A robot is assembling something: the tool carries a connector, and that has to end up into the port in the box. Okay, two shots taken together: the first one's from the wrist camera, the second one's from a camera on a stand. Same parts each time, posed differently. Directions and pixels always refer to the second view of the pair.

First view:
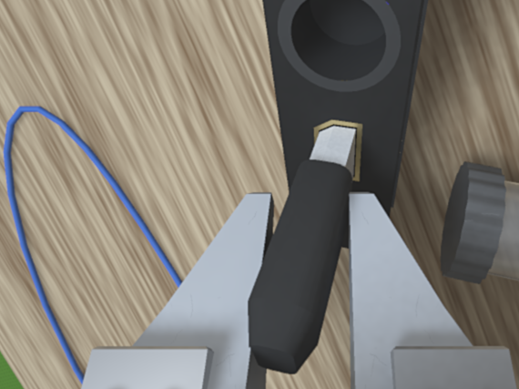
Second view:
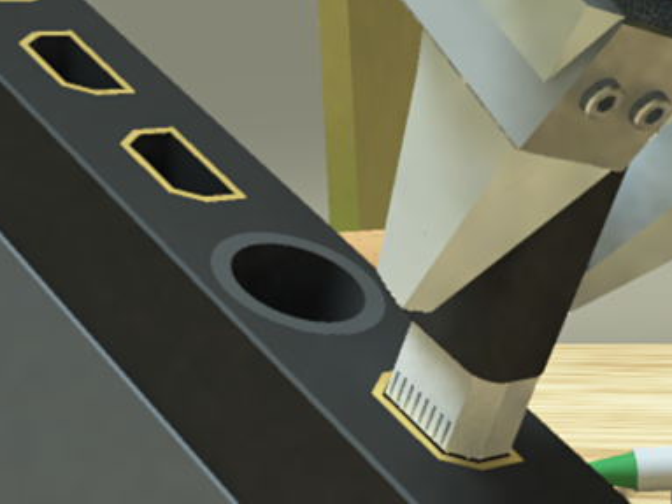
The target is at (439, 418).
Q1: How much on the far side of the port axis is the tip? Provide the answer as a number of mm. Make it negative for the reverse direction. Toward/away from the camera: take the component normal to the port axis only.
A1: 0.0
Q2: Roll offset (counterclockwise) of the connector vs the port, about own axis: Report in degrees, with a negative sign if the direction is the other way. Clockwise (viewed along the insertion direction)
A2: 0.0
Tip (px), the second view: (439, 417)
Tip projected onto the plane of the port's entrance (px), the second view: (439, 418)

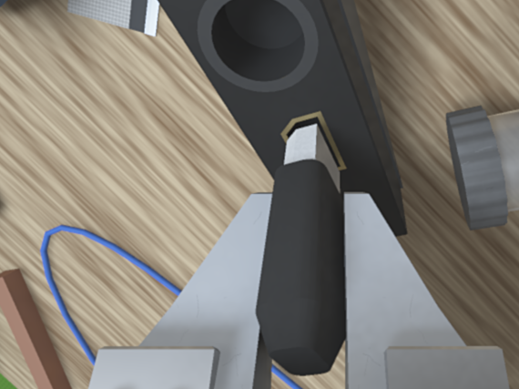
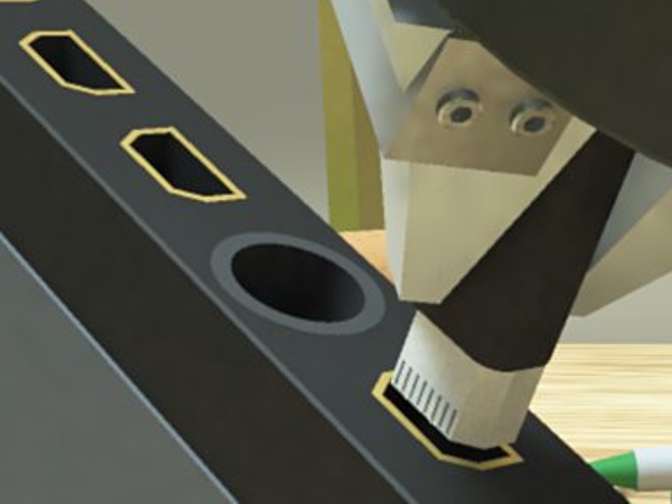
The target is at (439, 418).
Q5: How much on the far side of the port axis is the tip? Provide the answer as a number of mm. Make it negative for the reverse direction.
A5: -0.1
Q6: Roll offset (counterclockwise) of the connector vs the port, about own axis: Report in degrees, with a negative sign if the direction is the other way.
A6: 0.0
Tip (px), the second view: (444, 407)
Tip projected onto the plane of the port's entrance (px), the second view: (440, 419)

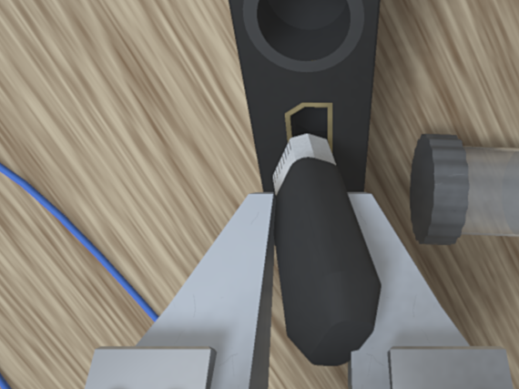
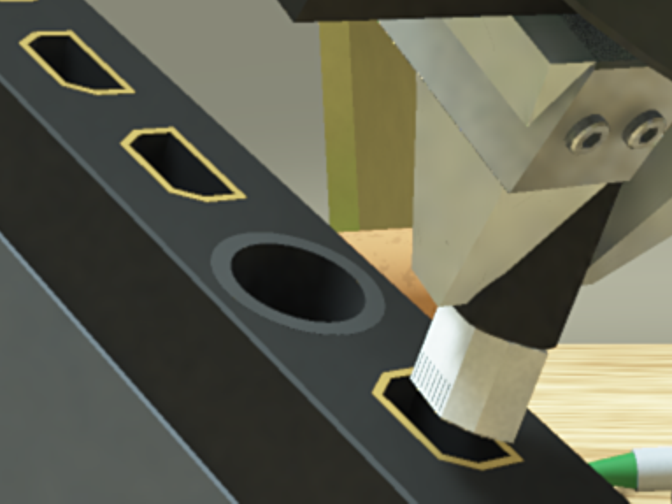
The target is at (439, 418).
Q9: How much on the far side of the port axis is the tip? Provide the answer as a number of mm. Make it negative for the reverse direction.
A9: -4.9
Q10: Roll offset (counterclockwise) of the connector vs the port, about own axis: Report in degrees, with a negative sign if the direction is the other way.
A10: -26.6
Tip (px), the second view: (456, 407)
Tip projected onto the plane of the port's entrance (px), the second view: (442, 443)

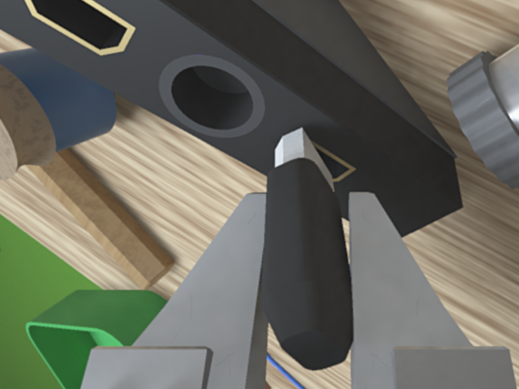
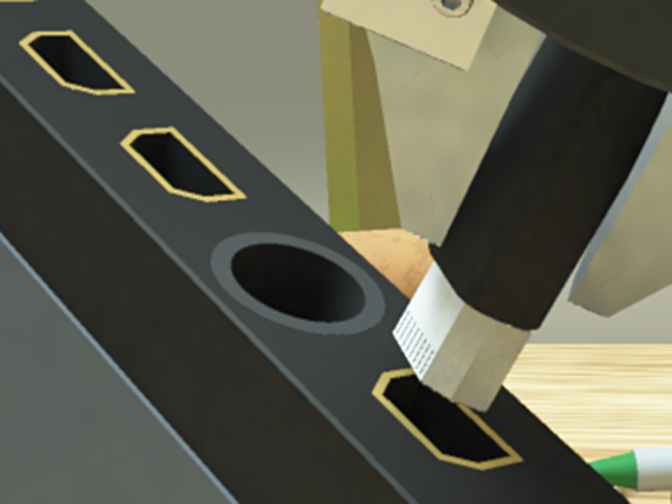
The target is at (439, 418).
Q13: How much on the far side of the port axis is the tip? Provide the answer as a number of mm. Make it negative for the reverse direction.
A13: 4.6
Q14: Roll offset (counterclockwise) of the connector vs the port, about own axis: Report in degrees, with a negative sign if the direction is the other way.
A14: -24.7
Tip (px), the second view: (434, 368)
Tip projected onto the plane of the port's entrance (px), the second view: (425, 392)

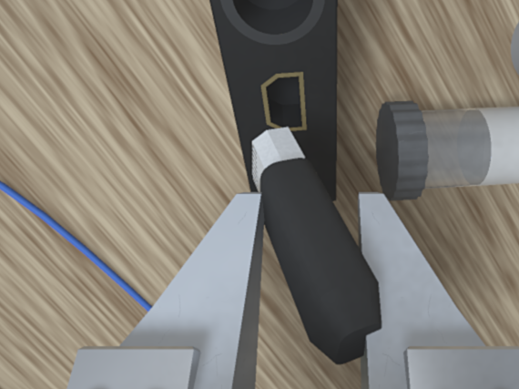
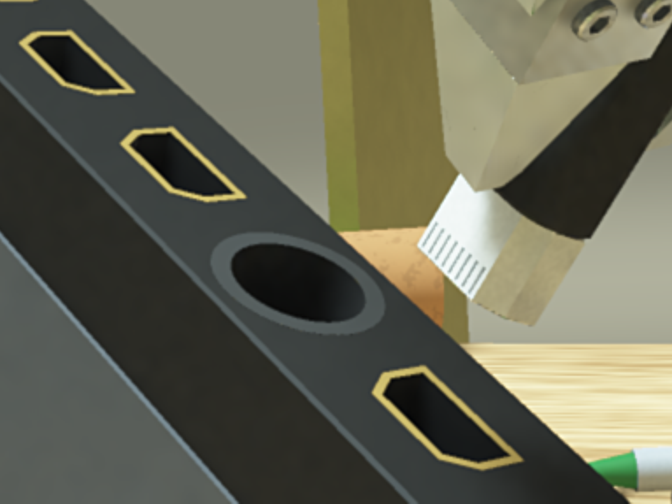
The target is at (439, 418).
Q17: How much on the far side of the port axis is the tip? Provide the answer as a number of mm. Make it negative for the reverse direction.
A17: -3.8
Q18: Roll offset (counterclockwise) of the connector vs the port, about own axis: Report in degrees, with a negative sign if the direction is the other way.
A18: -7.6
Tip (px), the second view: (468, 281)
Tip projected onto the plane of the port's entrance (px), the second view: (412, 426)

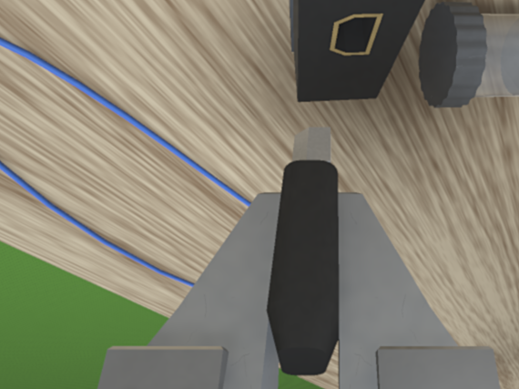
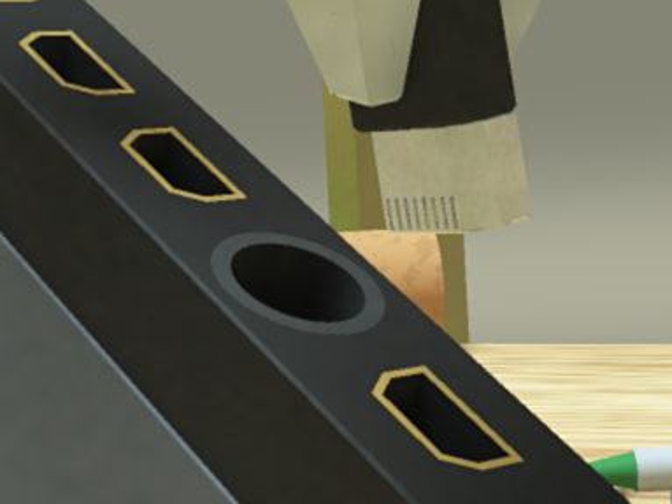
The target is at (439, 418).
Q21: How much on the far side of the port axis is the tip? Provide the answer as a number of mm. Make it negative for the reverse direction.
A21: -10.8
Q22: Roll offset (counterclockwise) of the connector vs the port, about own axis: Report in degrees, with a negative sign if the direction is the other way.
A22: 3.8
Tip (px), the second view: (451, 225)
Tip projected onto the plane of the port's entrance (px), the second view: (369, 443)
